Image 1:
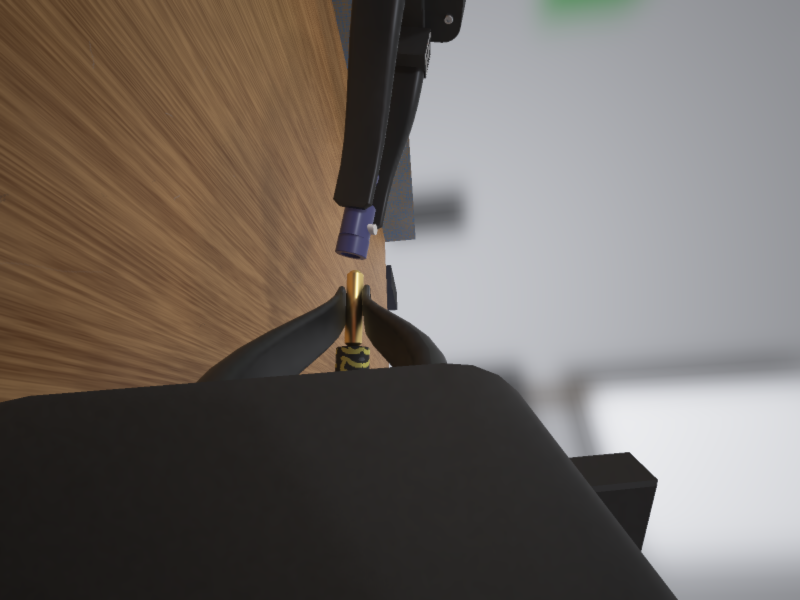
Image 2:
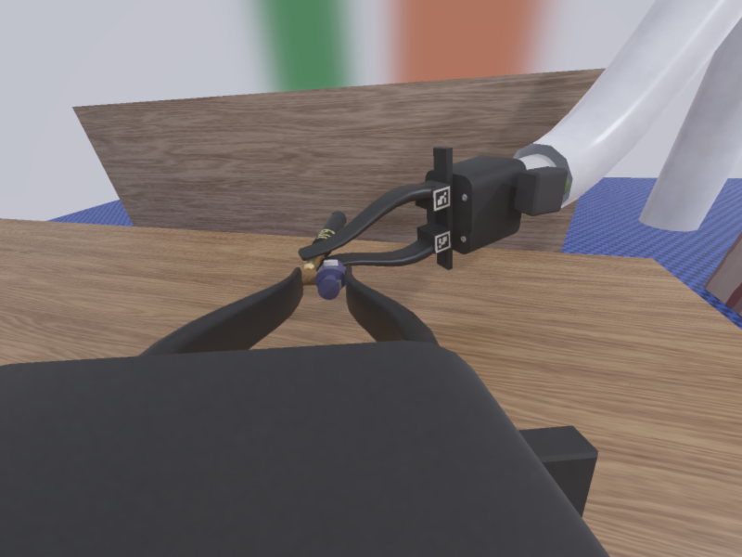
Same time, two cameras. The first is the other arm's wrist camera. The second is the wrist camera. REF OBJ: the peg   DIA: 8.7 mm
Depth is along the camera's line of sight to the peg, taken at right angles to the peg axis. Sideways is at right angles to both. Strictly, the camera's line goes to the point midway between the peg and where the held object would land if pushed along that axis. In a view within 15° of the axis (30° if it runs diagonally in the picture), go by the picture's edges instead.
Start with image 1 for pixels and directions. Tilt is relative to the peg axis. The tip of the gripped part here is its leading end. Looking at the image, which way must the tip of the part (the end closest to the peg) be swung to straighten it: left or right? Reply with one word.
right
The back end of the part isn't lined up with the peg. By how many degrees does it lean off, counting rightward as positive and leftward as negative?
+10°
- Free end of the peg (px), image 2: (308, 270)
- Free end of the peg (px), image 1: (355, 271)
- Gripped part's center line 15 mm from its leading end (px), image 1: (357, 224)
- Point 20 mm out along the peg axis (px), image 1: (356, 236)
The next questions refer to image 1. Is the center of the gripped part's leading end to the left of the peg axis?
Yes
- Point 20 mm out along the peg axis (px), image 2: (299, 285)
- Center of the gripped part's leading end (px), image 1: (350, 255)
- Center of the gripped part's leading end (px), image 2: (332, 270)
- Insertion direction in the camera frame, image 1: [0.00, 0.97, -0.24]
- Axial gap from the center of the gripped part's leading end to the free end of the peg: 2 mm
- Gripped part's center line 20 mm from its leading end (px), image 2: (331, 278)
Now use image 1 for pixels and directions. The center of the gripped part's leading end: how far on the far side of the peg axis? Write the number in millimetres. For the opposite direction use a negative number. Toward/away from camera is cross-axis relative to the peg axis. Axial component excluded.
-17
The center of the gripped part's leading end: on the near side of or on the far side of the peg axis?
Near side
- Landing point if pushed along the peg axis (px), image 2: (333, 268)
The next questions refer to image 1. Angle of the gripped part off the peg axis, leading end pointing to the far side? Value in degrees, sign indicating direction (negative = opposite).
11
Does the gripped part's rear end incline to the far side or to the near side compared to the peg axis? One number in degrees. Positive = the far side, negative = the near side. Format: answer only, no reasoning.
-11
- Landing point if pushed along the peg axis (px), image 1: (350, 259)
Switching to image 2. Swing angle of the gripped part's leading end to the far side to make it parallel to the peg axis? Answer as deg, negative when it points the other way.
-15
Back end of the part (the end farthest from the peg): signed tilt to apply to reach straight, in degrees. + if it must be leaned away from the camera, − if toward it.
15°
